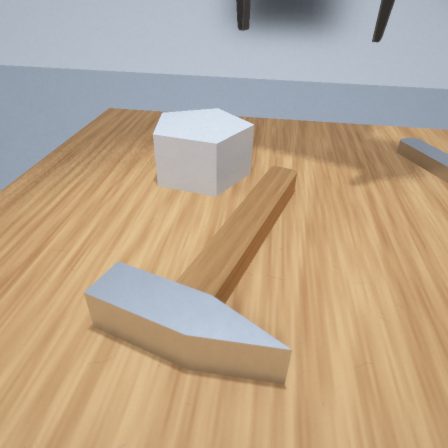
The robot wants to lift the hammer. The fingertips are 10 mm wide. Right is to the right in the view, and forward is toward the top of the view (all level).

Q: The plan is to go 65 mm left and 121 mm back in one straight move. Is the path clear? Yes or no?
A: Yes
